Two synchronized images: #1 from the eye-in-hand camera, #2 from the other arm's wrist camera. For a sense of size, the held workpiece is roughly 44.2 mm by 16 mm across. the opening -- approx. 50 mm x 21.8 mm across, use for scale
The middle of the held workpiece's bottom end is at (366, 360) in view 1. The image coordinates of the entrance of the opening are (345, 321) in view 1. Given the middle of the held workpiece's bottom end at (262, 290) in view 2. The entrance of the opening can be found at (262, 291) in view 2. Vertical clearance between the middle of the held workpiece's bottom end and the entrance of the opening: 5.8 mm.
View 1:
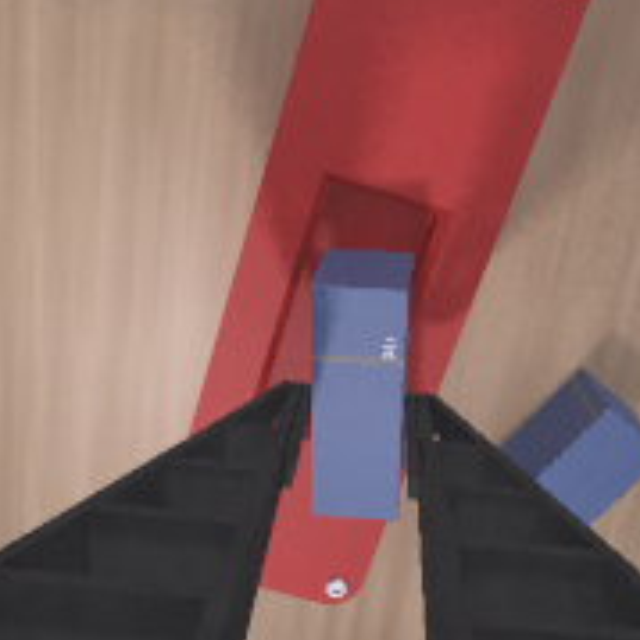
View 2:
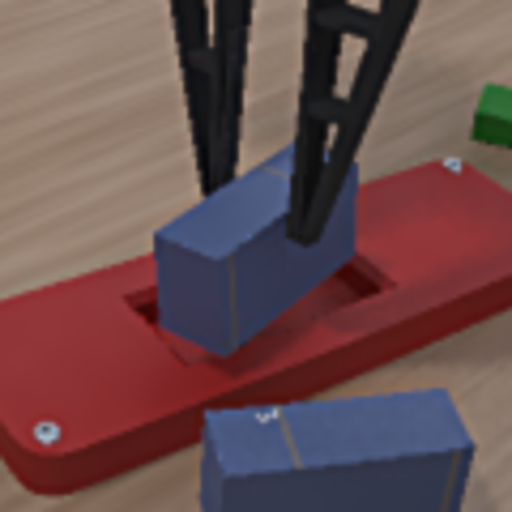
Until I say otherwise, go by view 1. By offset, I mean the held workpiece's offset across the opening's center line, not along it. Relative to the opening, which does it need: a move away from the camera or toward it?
toward
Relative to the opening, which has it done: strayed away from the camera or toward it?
away
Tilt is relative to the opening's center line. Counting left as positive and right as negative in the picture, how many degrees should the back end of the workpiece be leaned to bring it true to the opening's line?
-7°
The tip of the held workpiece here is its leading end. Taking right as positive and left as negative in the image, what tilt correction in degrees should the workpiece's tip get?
-7°
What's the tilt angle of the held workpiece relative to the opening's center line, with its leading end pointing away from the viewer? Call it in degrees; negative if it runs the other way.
-2
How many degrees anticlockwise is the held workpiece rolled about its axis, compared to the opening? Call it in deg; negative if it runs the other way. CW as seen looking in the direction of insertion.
17
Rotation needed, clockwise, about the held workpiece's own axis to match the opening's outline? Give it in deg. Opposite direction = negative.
17
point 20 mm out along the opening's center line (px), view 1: (346, 356)
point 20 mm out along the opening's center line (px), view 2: (270, 212)
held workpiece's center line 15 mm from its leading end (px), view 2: (260, 227)
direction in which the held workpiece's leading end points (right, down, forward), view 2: [0.02, 0.90, 0.43]
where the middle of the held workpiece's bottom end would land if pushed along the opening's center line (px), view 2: (260, 313)
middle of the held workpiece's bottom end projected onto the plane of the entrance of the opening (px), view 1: (365, 350)
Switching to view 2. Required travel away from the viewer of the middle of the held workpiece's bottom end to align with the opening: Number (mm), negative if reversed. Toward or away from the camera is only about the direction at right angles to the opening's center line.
7.3
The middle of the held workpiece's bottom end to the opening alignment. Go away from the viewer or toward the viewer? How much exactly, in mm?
7.3 mm away
